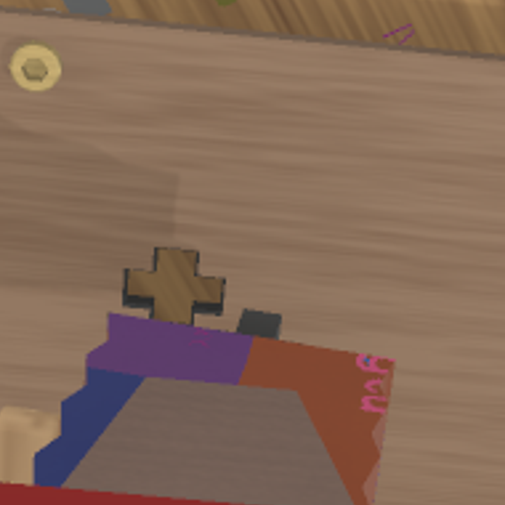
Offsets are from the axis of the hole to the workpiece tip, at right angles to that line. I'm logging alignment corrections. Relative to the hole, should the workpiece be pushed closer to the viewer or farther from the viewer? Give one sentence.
It should be pushed farther from the viewer.
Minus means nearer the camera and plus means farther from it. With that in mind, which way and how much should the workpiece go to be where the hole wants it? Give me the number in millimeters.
+2 mm
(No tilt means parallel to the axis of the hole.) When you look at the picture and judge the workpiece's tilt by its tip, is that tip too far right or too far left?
The tip is too far right.
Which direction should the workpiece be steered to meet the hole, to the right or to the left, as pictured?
It should be steered to the left.
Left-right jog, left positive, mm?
10 mm
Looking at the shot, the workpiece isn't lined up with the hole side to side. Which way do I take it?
Left
